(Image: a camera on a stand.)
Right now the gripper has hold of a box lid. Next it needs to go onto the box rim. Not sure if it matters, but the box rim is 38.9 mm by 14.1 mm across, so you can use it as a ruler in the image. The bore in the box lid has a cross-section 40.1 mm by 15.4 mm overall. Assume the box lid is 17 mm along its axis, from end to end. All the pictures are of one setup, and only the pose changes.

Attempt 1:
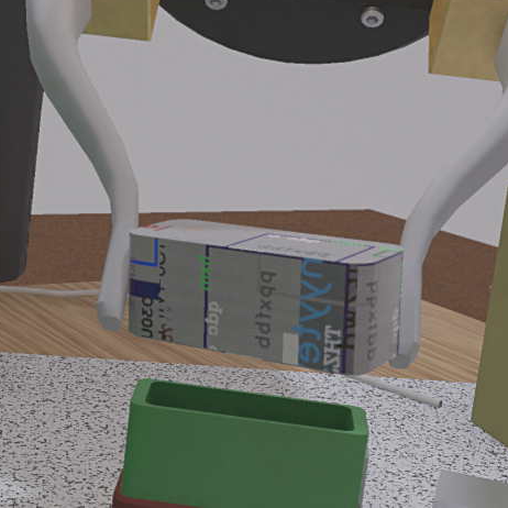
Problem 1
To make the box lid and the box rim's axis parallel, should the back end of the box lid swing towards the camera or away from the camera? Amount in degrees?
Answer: 0°
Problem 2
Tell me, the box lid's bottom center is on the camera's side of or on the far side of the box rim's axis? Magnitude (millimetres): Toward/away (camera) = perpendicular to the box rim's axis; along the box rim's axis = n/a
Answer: camera's side, 6.4 mm
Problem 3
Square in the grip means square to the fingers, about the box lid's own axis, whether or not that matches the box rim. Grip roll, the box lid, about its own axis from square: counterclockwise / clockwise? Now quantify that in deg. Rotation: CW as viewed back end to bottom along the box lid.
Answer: clockwise, 27°
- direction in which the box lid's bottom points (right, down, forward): [-0.02, 0.99, 0.16]

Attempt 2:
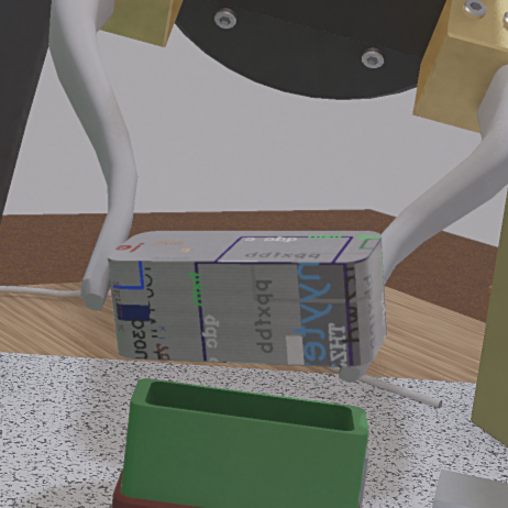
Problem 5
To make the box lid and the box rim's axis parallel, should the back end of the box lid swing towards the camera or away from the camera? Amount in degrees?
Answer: away, 4°
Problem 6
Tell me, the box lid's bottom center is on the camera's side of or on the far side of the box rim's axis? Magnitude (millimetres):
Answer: camera's side, 2.5 mm
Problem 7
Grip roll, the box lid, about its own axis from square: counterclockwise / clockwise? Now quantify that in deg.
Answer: clockwise, 13°
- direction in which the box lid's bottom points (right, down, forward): [0.09, 0.97, 0.23]

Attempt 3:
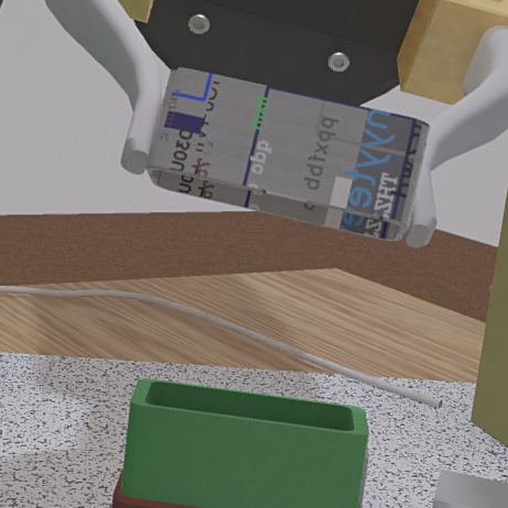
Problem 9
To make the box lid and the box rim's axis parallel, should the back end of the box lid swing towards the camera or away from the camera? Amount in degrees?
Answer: towards, 20°
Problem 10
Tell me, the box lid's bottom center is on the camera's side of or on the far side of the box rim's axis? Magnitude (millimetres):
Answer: far side, 0.1 mm
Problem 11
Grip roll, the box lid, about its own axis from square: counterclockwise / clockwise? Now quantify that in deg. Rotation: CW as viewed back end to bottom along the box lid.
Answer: clockwise, 10°
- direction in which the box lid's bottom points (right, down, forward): [-0.24, 0.96, -0.17]

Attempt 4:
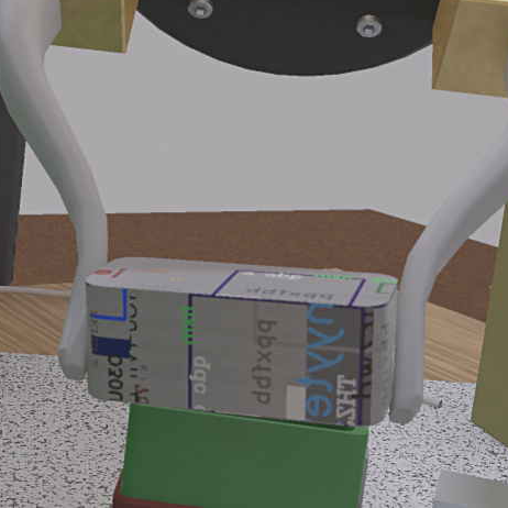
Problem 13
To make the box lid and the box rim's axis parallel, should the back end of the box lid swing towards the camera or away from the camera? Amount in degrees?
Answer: away, 2°
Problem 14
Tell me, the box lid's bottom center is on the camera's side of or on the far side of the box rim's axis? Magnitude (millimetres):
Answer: camera's side, 26.1 mm
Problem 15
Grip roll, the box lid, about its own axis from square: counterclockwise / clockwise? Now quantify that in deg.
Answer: clockwise, 11°
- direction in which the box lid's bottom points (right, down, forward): [0.00, 0.98, 0.20]

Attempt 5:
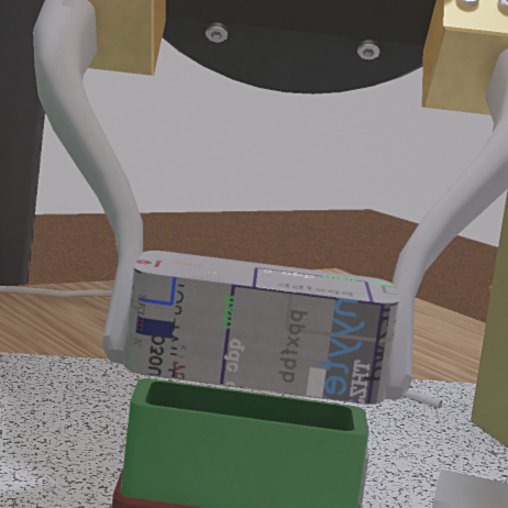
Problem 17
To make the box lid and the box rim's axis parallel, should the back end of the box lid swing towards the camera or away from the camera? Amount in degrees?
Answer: 0°
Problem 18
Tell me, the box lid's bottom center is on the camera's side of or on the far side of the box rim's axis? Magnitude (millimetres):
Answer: 0.0 mm
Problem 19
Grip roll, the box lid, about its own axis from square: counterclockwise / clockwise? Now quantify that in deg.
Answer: 0°
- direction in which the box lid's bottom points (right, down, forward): [-0.11, 0.98, 0.18]

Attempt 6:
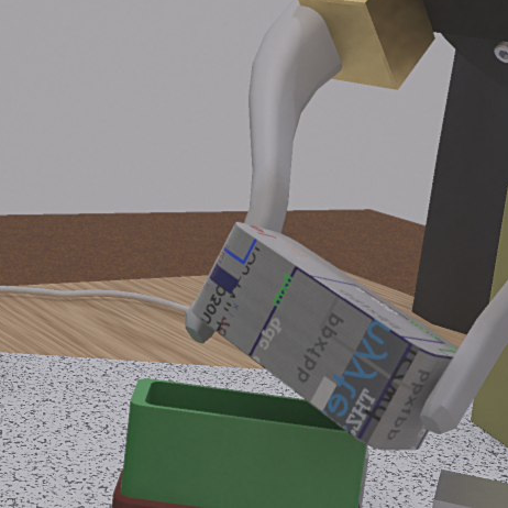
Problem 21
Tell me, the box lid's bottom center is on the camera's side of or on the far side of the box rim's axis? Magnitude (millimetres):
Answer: camera's side, 2.7 mm
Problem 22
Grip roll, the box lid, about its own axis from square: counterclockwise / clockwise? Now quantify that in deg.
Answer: counterclockwise, 2°
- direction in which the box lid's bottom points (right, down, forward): [-0.44, 0.88, 0.17]

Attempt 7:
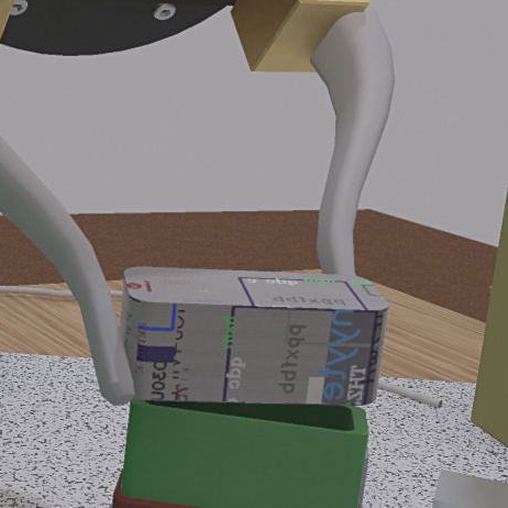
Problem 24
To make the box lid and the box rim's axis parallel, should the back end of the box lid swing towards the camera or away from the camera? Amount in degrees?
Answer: away, 5°
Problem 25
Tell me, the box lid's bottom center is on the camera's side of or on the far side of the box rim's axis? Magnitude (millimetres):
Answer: far side, 2.4 mm
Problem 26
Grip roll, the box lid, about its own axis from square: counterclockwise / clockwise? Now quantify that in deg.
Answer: clockwise, 19°
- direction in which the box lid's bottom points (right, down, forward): [-0.08, 0.96, 0.26]

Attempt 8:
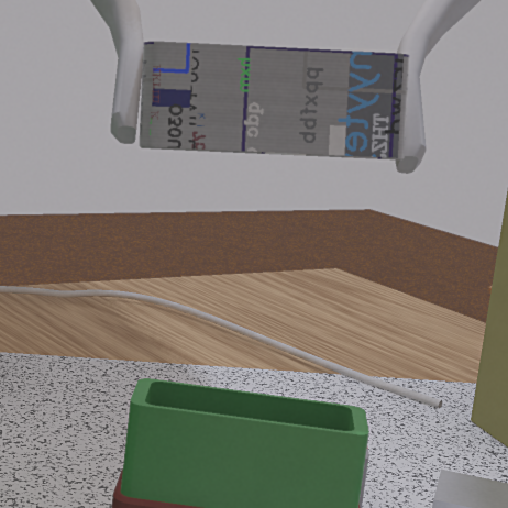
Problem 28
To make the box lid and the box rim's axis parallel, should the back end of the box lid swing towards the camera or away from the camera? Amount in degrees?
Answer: towards, 6°
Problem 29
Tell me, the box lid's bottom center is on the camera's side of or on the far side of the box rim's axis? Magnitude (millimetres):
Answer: far side, 4.4 mm
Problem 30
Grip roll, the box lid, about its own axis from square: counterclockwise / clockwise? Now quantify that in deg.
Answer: 0°
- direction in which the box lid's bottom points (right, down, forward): [-0.05, 1.00, 0.06]
